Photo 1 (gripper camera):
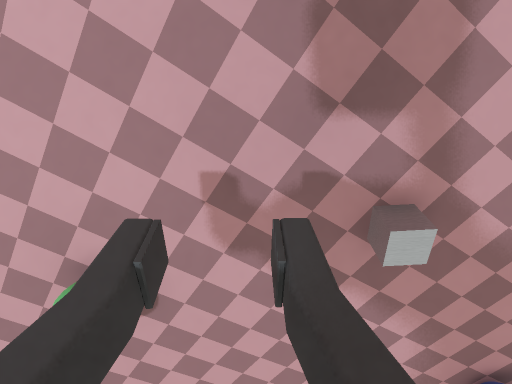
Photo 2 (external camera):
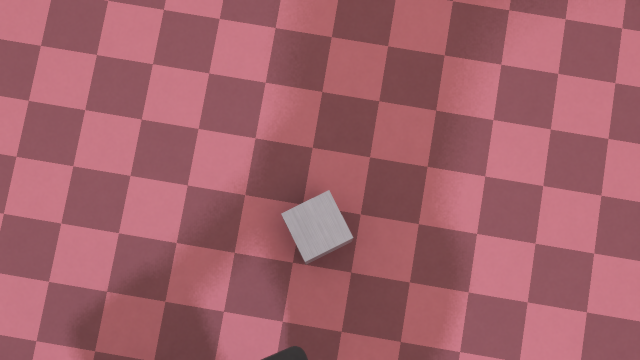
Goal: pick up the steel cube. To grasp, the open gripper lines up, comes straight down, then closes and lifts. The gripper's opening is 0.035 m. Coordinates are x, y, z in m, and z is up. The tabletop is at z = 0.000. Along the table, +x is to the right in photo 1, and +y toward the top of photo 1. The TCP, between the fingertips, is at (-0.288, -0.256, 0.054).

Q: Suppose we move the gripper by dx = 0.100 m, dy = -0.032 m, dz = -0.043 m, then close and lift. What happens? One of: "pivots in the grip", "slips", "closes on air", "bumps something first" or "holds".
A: bumps something first

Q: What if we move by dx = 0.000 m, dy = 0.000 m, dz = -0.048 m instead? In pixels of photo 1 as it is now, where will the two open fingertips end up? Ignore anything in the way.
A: (190, 176) and (264, 176)
